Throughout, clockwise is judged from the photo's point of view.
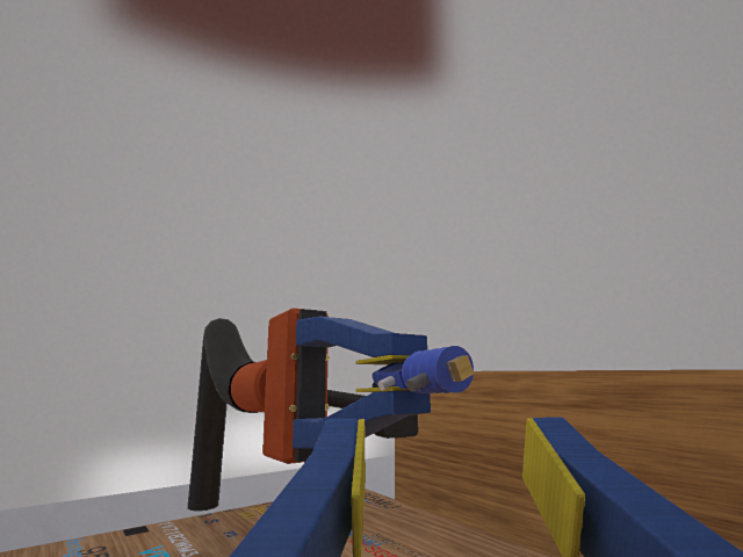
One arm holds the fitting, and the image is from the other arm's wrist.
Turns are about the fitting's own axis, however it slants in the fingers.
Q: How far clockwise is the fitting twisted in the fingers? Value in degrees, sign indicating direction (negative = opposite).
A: -21

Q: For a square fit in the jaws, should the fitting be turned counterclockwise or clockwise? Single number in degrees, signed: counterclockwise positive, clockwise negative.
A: -21

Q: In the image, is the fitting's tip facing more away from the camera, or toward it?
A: Toward
